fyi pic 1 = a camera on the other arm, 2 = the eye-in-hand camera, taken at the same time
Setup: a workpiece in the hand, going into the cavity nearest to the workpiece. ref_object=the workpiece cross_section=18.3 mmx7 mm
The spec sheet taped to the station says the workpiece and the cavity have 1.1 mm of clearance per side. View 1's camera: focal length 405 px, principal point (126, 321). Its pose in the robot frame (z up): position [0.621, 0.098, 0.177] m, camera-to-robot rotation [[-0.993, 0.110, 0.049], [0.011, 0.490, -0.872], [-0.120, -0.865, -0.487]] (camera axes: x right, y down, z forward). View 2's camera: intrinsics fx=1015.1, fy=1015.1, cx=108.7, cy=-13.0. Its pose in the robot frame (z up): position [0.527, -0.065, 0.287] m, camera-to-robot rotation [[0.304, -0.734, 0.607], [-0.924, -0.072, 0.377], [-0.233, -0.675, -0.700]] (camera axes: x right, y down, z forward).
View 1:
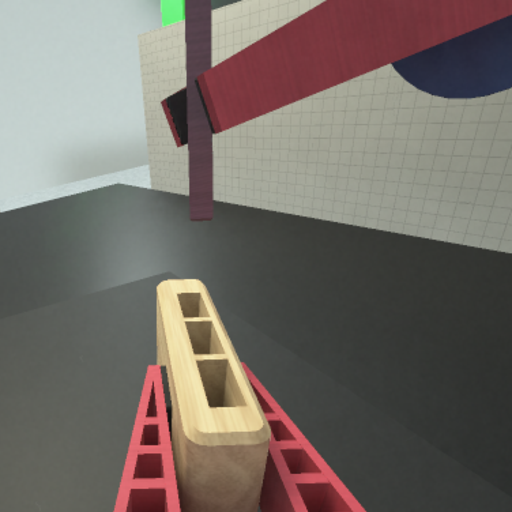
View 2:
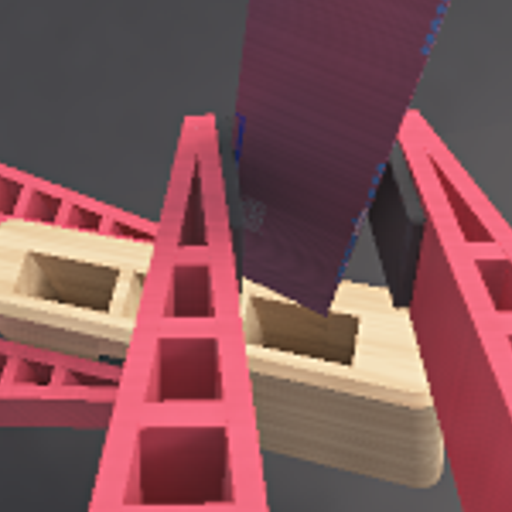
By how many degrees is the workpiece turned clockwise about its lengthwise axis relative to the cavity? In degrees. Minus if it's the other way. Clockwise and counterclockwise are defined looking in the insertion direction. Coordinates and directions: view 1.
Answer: 11
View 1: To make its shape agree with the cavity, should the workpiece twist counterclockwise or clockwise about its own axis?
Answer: counterclockwise
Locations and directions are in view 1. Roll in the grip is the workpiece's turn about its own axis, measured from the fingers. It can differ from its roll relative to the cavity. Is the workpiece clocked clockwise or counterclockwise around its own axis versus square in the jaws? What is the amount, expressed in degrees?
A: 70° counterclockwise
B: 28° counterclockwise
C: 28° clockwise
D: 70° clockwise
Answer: C
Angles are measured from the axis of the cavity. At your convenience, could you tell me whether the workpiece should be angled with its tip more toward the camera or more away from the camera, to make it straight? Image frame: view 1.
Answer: Away
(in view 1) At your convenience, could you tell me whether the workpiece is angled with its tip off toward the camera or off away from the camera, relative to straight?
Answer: Toward
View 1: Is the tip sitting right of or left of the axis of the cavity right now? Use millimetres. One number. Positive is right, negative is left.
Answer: 1.9
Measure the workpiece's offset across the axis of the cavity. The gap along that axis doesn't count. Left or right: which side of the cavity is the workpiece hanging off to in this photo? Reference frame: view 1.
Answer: right
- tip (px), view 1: (202, 219)
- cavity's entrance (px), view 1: (192, 304)
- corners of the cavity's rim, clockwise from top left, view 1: (176, 293), (200, 292), (210, 317), (183, 318)
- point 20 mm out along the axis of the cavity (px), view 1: (194, 251)
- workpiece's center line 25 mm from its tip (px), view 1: (200, 136)
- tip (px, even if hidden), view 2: (278, 272)
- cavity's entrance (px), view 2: (299, 329)
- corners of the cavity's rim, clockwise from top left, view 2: (249, 294), (360, 316), (352, 367), (238, 342)
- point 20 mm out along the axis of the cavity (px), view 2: (287, 286)
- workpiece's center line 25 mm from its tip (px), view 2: (296, 203)
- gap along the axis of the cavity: 30.5 mm
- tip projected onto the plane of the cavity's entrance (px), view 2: (297, 340)
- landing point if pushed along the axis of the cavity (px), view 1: (197, 304)
